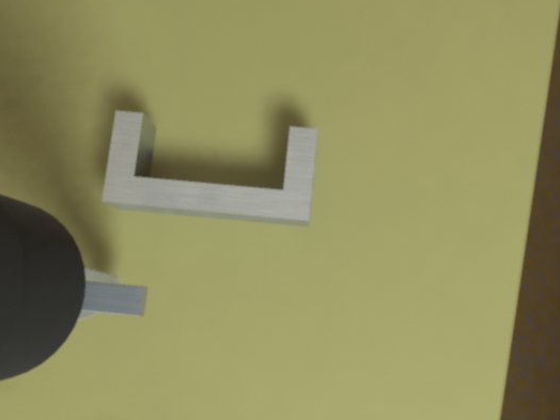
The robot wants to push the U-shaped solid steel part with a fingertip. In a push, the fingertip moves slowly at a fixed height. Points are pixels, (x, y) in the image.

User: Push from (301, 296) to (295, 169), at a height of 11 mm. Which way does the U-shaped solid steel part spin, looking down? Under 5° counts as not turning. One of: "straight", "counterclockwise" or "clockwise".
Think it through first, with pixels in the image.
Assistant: In the image, it goes mostly up.
The center of mass is at (213, 184).
The push's line passes right of the center of mass.
Pushing up, right of the center of mass, turns it counterclockwise.
Answer: counterclockwise
